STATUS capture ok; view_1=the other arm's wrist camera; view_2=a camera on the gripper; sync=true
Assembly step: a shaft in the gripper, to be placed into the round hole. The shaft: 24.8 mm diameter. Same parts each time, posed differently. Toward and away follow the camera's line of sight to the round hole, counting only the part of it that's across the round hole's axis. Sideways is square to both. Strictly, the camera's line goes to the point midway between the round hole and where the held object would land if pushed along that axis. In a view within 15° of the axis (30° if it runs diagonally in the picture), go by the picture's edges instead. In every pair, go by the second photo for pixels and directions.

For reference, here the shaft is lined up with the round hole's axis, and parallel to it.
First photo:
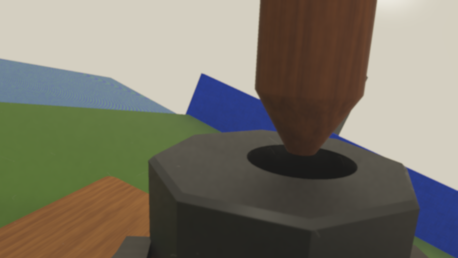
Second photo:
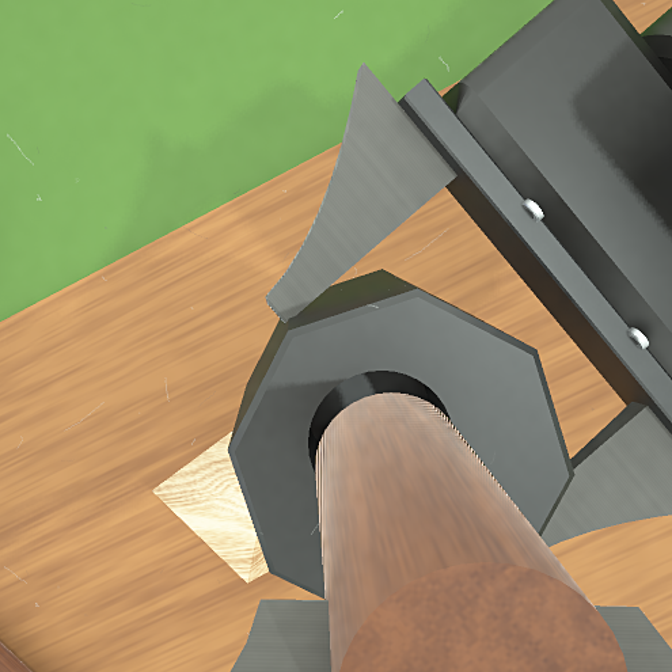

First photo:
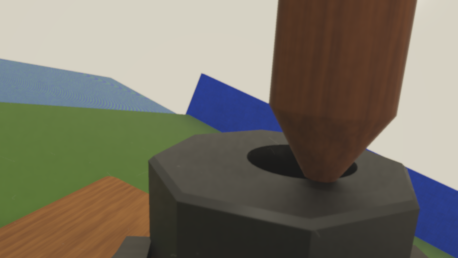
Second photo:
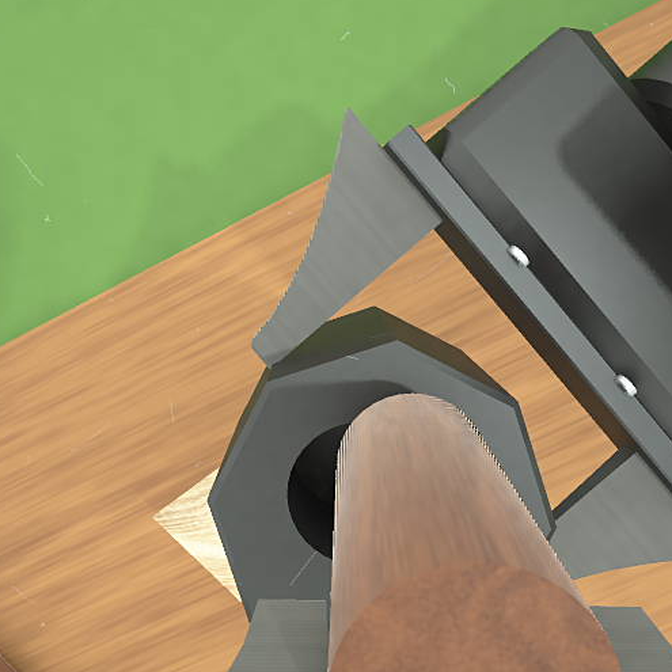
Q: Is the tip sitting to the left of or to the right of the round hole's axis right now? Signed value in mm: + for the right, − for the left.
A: 10.2
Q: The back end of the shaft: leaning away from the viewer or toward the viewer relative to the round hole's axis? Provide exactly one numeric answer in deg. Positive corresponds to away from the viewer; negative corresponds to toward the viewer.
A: 0
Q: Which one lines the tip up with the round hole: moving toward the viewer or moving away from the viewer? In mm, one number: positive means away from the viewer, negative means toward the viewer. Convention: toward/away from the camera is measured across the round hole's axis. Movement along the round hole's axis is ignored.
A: 6.6
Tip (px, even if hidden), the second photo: (406, 446)

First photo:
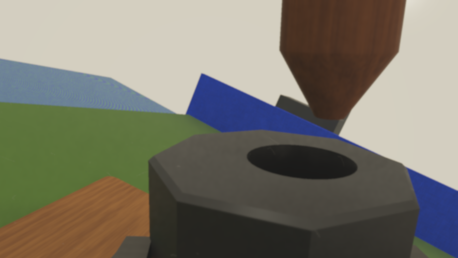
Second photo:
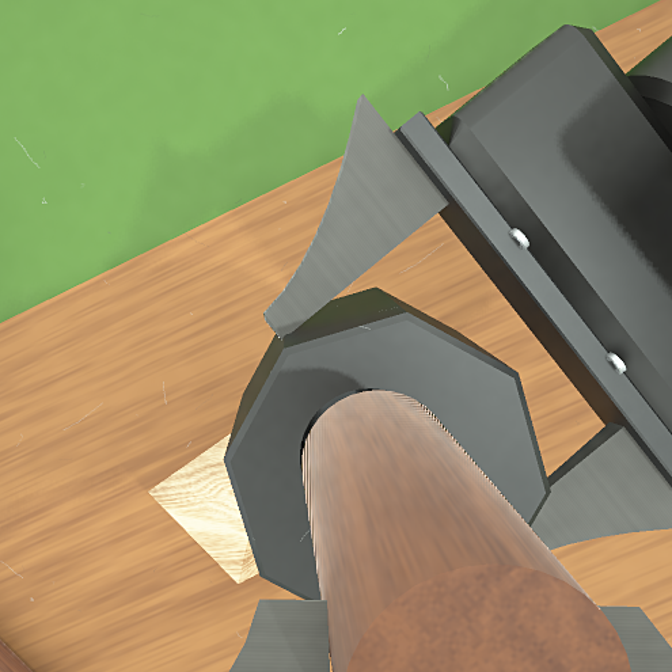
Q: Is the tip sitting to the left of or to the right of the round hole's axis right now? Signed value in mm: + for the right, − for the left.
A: -1.3
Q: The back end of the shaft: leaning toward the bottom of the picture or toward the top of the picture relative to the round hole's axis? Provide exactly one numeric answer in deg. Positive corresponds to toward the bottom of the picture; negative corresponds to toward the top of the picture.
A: 0
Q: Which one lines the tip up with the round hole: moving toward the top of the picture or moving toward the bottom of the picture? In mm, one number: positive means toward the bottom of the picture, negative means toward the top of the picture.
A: 5.6
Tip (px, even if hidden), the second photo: (367, 442)

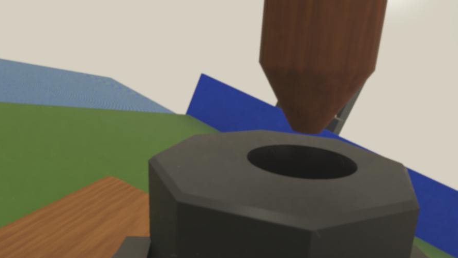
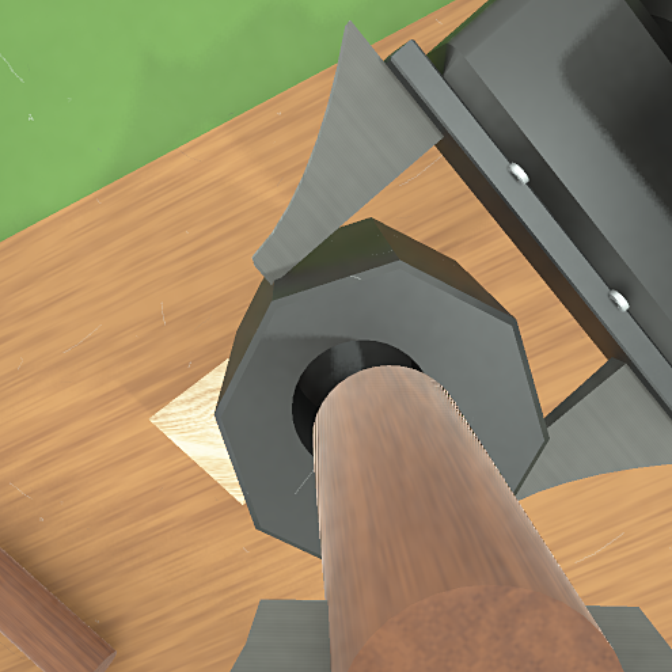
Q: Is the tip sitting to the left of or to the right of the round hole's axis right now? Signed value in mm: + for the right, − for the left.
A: 2.8
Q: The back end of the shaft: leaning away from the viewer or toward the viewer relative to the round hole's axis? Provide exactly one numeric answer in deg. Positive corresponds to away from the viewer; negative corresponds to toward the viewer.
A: -2
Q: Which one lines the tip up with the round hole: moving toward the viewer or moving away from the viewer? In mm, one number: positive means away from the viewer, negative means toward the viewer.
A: 1.2
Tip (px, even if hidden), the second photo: (379, 413)

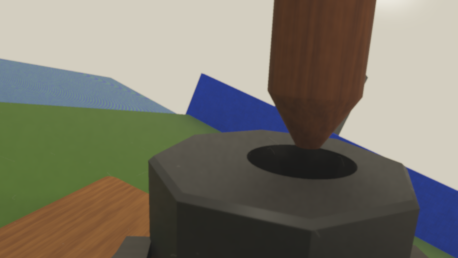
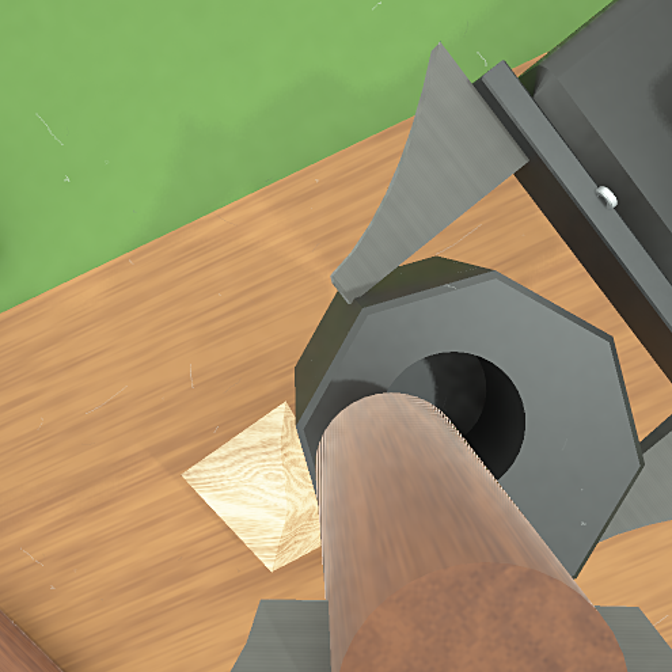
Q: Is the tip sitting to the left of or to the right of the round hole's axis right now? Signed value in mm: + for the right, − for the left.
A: -12.7
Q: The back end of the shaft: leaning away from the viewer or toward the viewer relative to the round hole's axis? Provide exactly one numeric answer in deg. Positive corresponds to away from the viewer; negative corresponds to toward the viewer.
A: 0
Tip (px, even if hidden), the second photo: (382, 445)

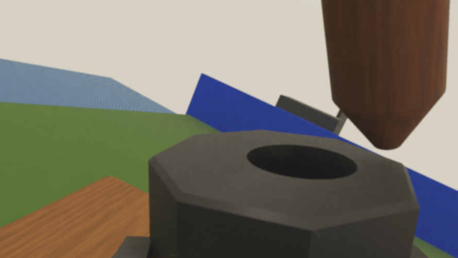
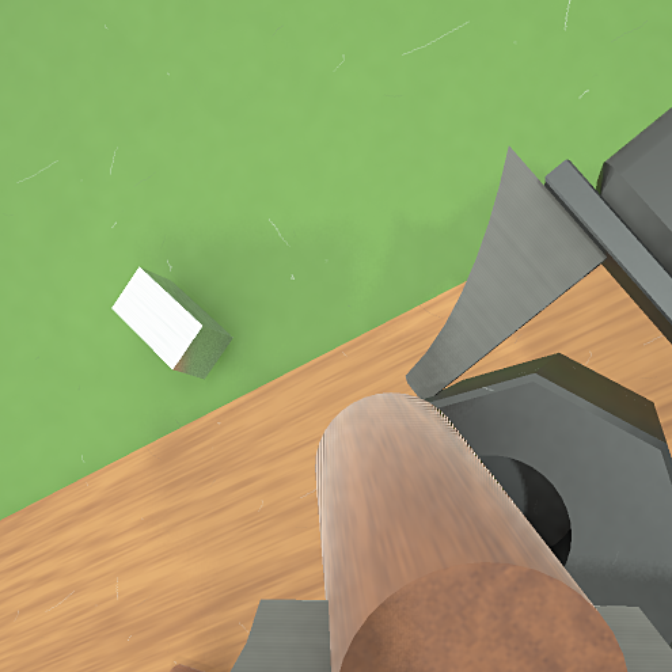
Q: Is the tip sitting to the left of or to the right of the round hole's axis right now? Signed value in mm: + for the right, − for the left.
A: -19.5
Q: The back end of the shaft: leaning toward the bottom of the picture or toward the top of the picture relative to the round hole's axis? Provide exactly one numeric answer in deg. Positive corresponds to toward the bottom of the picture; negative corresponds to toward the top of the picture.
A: 5
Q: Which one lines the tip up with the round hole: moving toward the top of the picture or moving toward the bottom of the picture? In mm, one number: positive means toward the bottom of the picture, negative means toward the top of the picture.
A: 14.6
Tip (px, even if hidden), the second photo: (382, 445)
